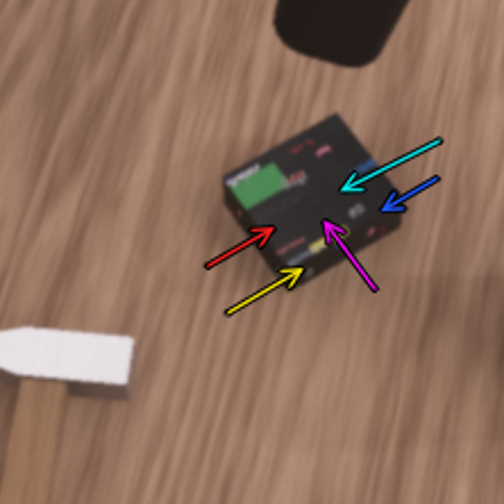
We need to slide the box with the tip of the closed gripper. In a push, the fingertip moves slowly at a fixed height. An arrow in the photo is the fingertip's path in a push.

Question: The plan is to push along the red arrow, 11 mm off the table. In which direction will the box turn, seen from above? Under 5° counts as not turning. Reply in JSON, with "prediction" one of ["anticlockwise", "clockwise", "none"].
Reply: {"prediction": "none"}
